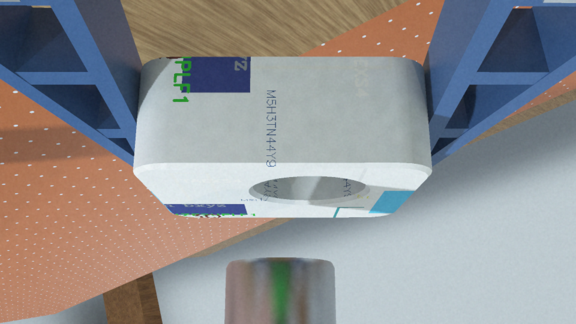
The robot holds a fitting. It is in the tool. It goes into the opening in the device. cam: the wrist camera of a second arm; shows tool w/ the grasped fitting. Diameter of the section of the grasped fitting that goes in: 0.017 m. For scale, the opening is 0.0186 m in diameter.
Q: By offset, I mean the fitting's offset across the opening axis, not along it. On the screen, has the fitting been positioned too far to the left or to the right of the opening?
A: It has been positioned too far to the left.

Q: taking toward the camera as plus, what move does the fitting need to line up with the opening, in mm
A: -1 mm

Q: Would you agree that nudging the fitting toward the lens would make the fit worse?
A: Yes

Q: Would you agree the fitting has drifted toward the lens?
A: Yes
